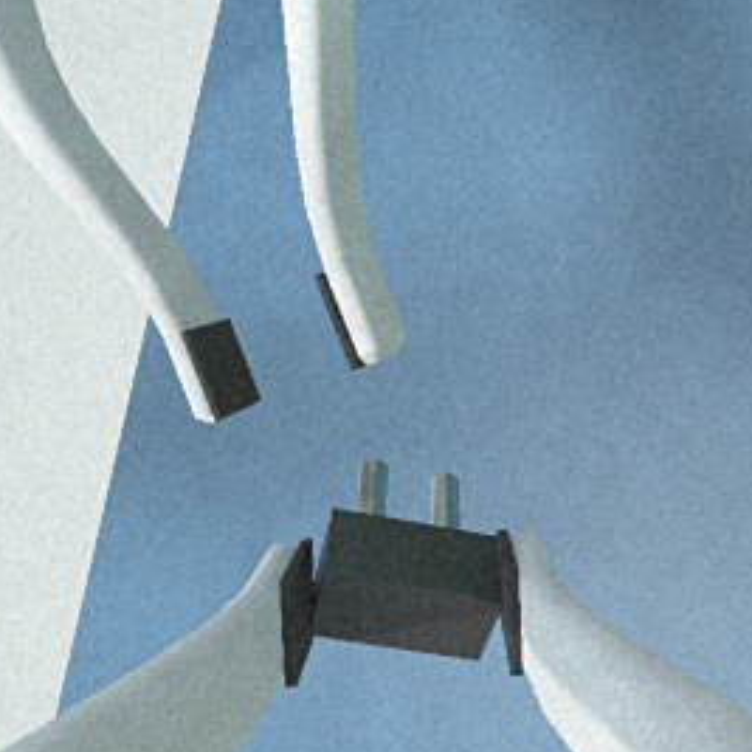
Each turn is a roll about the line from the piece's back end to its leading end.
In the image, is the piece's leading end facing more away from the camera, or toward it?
away
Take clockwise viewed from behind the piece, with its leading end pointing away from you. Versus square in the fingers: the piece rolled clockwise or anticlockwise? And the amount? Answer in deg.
16° clockwise
